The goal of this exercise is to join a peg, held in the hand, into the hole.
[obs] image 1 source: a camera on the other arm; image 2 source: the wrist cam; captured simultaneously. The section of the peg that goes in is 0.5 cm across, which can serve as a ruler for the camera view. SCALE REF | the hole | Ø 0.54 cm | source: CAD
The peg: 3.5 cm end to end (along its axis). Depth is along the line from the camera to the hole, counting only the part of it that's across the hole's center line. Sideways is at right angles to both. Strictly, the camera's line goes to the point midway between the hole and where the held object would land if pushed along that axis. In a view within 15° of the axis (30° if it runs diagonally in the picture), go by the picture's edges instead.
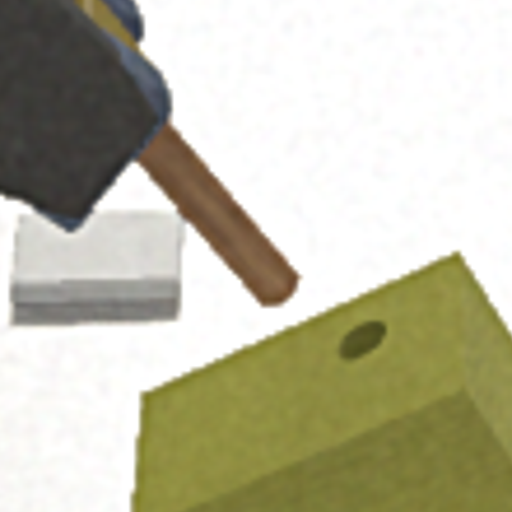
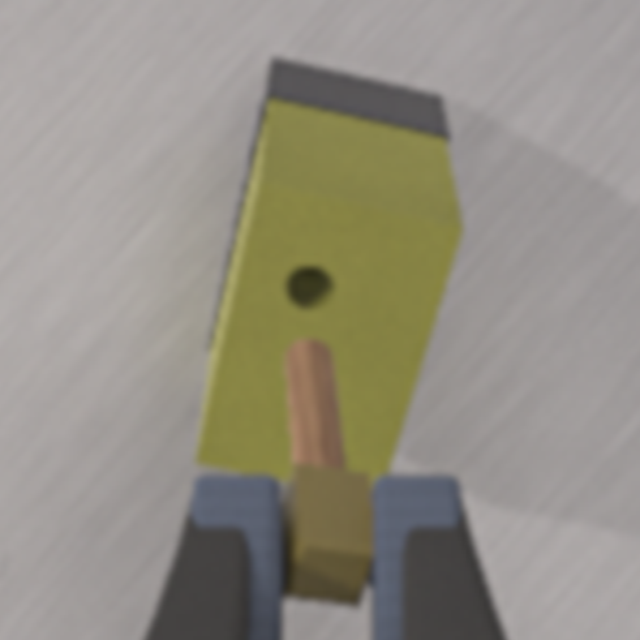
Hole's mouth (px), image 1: (361, 340)
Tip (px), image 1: (282, 292)
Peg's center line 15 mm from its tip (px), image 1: (190, 185)
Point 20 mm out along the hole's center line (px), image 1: (256, 183)
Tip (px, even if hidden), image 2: (309, 355)
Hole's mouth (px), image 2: (309, 287)
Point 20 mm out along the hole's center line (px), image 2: (306, 374)
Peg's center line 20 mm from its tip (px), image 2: (320, 470)
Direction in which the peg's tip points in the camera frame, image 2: [-0.07, -0.64, 0.77]
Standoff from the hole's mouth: 9.0 mm
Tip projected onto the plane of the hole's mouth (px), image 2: (310, 318)
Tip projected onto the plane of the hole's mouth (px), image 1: (328, 360)
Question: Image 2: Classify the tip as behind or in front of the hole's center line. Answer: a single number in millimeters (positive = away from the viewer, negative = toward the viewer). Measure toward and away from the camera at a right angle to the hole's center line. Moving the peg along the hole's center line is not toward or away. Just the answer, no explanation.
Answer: 3.7
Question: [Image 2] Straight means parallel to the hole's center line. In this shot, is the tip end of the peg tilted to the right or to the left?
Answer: It's tilted to the left.
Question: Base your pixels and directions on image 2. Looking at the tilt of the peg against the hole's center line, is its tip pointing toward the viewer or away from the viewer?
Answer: Toward
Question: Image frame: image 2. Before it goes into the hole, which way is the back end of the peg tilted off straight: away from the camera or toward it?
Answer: The back end is tilted 4.8° away from the camera.
